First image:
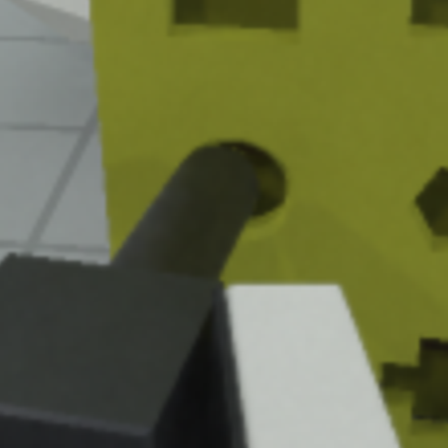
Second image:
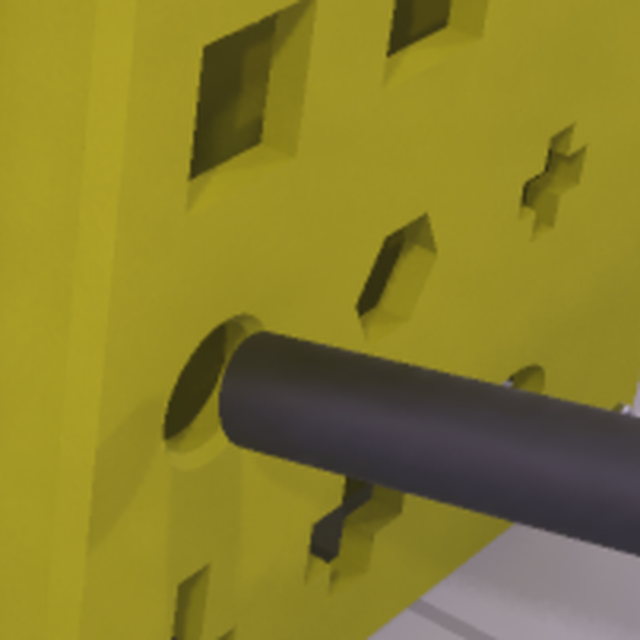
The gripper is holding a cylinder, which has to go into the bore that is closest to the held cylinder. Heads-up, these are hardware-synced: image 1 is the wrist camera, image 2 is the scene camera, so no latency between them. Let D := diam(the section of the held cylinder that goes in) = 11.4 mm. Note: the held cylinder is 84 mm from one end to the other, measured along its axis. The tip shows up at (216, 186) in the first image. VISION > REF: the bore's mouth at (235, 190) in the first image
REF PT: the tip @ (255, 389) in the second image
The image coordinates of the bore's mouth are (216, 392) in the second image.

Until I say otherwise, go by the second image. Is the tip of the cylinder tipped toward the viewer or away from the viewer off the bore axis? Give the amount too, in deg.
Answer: away, 8°

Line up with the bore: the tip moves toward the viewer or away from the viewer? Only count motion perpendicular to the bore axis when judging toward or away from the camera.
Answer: away

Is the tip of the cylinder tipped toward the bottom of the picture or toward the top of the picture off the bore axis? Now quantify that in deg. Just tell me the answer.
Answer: down, 11°

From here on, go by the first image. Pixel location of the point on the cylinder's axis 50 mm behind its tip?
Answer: (124, 341)

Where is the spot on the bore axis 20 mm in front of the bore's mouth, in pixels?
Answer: (208, 272)

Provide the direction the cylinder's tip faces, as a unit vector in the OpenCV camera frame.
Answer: [0.25, -0.49, 0.84]

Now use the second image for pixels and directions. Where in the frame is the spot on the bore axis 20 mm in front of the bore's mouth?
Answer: (386, 480)

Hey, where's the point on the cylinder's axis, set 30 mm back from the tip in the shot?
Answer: (533, 459)

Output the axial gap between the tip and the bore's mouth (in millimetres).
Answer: 5 mm

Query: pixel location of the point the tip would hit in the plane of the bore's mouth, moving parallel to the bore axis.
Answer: (210, 367)

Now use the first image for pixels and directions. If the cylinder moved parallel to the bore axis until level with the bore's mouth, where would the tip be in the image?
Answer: (223, 166)
